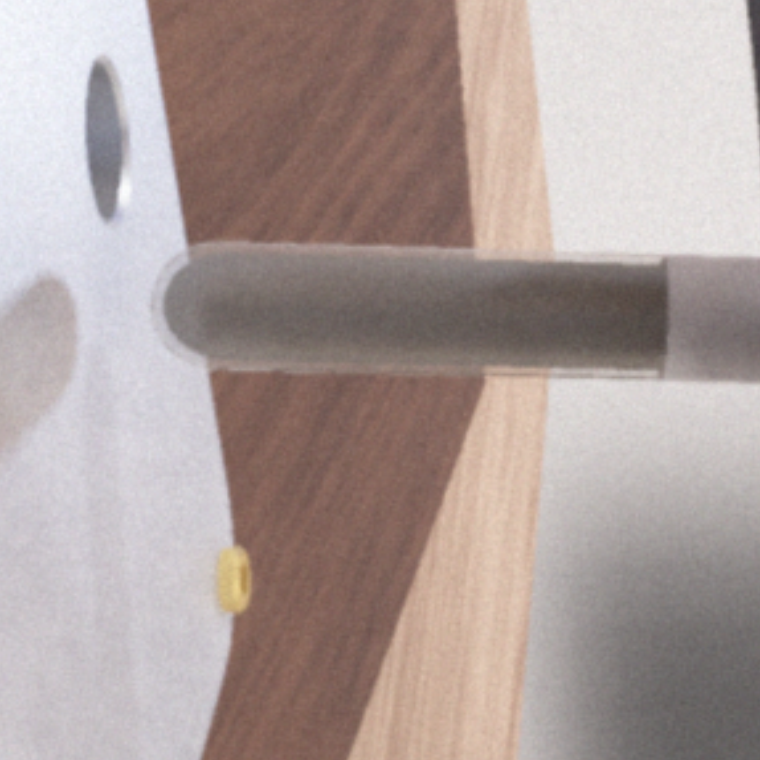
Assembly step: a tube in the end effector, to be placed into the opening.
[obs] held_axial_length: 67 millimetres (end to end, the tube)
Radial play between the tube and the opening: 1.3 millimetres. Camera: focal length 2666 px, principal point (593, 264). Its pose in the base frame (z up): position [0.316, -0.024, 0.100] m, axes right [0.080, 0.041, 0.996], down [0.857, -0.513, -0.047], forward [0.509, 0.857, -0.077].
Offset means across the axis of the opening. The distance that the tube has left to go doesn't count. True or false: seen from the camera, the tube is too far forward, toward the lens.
True

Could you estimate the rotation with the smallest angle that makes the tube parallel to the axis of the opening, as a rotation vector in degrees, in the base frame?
[5, -8, 0]

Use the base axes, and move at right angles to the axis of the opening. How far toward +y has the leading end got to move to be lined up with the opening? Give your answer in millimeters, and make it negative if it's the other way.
10.6

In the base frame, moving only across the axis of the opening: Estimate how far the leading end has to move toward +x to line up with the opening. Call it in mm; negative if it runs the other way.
-6.4

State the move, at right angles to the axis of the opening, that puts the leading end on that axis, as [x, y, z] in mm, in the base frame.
[-6.4, 10.6, 0.0]

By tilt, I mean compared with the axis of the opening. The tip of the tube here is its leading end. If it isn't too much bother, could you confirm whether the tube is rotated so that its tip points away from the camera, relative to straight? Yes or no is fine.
No

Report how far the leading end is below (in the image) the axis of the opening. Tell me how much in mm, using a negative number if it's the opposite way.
10.7

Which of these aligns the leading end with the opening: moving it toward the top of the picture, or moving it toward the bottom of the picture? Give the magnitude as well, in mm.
up, 10.7 mm

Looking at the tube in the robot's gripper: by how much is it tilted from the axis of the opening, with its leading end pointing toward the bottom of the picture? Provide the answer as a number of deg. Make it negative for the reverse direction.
-5

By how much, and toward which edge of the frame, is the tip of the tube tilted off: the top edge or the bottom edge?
5° toward the top edge

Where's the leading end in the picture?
(151, 304)

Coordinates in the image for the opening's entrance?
(108, 141)

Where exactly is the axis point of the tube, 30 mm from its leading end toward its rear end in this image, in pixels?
(618, 316)

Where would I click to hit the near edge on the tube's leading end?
(148, 305)

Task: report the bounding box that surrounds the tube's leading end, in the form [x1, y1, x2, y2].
[148, 275, 154, 333]

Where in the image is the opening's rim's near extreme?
(86, 140)

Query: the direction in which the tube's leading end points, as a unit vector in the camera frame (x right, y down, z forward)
[-1.00, -0.03, -0.07]

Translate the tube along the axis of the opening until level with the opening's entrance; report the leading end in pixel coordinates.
(93, 306)

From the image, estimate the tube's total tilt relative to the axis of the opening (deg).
9°
